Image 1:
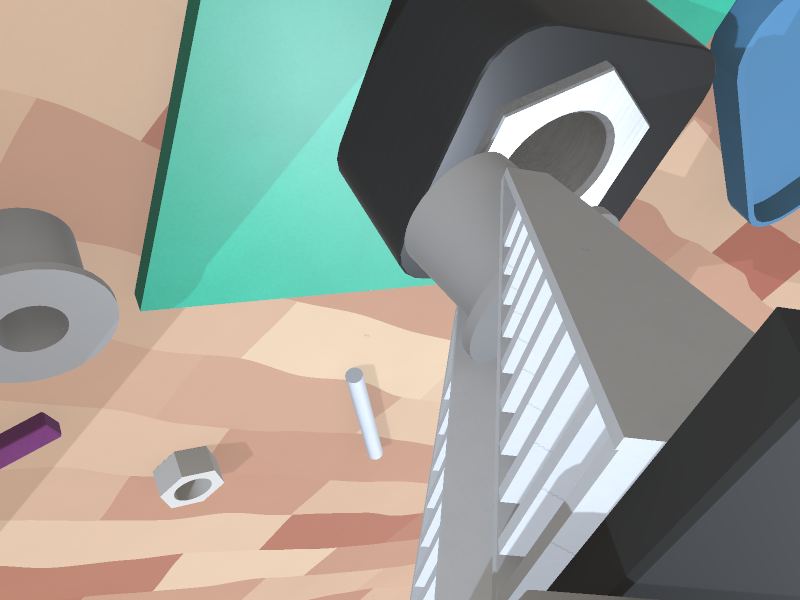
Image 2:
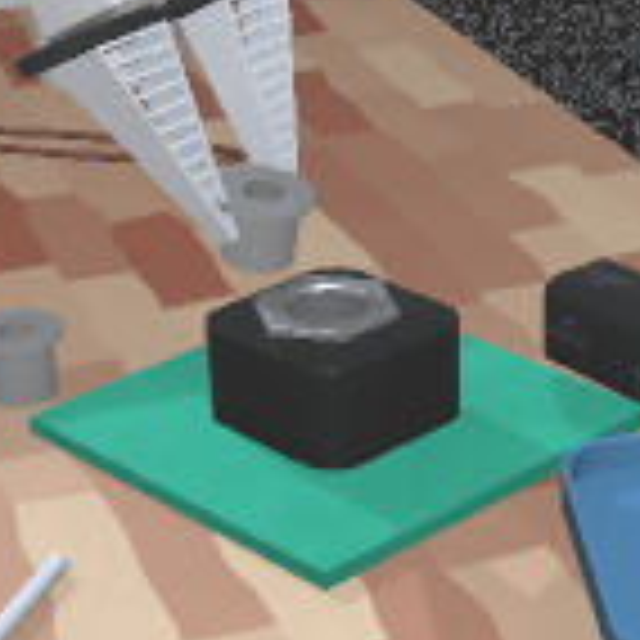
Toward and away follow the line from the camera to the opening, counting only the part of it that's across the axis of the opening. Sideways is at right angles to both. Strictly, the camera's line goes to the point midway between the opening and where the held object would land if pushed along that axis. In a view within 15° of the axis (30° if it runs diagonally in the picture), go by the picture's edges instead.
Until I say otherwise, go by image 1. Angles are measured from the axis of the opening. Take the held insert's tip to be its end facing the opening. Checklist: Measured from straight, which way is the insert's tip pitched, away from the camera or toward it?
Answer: The tip is pitched 9° toward the camera.
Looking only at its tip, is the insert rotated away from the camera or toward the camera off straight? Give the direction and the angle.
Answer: Toward the camera, 9°
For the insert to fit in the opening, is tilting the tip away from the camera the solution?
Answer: Yes
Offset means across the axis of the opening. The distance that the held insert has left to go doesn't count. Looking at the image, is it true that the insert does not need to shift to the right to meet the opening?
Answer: No
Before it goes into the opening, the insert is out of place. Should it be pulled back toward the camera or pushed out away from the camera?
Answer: Pushed out
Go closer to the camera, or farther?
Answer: Farther.
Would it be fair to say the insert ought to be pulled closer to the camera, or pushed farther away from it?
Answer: pushed
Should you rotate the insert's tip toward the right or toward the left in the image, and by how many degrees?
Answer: Toward the right, 8°
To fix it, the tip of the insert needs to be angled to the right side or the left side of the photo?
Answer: It needs to be angled to the right side.
